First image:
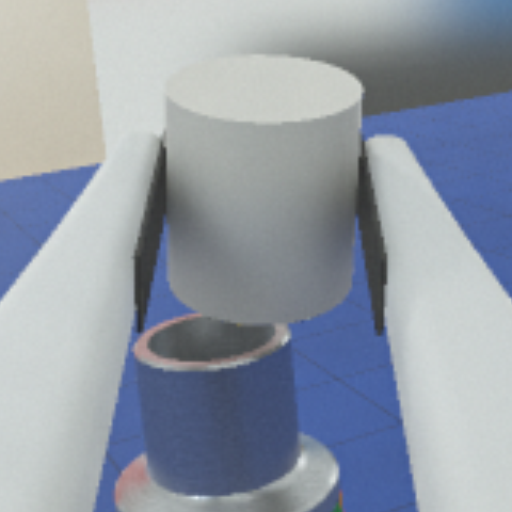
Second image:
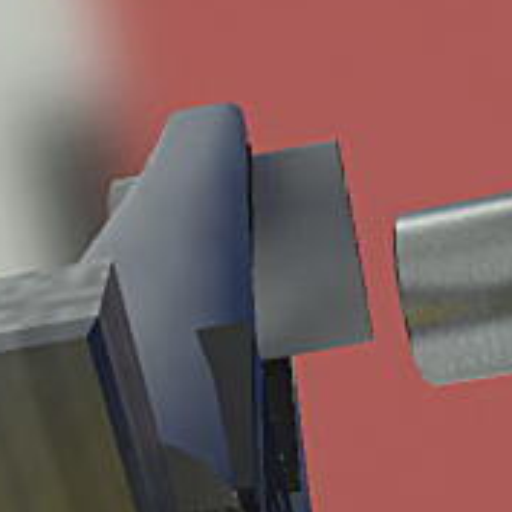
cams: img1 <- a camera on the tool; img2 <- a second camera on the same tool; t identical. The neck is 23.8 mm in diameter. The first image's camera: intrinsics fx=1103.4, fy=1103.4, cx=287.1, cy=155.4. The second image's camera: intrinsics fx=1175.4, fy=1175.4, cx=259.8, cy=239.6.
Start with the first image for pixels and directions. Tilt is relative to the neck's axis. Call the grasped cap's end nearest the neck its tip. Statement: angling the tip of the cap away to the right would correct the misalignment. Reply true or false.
true
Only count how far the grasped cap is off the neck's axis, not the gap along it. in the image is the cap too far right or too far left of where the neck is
too far right
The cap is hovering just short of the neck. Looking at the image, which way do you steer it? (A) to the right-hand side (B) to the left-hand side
B
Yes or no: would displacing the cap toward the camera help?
Yes
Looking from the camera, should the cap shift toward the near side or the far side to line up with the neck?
Near side
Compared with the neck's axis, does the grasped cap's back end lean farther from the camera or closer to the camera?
closer
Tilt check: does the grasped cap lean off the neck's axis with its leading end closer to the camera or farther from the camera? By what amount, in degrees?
12° farther
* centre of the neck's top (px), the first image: [211, 336]
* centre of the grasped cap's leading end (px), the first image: [260, 277]
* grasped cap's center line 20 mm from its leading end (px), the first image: [262, 158]
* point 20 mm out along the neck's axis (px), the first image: [198, 208]
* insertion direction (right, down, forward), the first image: [0.09, 0.98, 0.20]
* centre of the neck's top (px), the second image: [415, 299]
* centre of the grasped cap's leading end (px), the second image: [355, 240]
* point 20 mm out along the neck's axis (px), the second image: [275, 324]
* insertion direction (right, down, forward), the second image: [0.94, -0.19, -0.29]
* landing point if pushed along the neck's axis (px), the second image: [404, 230]
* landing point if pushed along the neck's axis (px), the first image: [264, 319]
